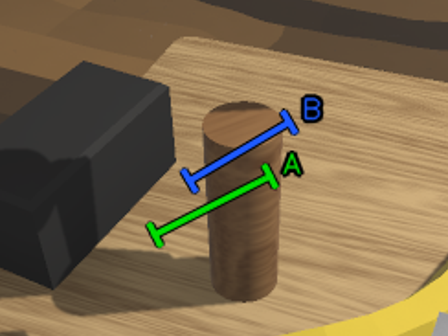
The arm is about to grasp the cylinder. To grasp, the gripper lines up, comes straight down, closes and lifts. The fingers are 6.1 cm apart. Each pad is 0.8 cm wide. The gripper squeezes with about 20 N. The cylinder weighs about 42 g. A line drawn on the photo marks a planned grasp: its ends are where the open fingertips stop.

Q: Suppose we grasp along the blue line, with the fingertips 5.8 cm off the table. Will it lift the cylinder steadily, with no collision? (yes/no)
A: no
